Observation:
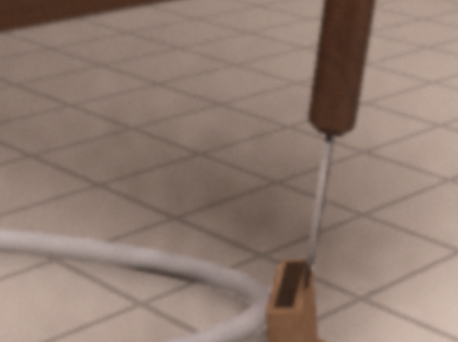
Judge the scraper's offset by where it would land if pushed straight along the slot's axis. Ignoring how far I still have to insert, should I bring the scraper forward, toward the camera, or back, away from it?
I should bring it forward.
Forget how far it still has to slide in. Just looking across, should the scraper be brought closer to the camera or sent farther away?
closer
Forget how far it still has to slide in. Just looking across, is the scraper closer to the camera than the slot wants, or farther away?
farther away
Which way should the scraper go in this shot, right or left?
It should go left.
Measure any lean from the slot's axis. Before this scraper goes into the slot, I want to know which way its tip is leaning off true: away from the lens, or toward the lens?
Away from the lens
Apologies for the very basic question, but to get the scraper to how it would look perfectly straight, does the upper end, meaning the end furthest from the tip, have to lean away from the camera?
Yes
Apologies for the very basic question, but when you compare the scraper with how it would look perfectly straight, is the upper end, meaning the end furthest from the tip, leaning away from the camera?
No
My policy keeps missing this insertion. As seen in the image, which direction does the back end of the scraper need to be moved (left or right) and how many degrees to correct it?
Left, 11 degrees
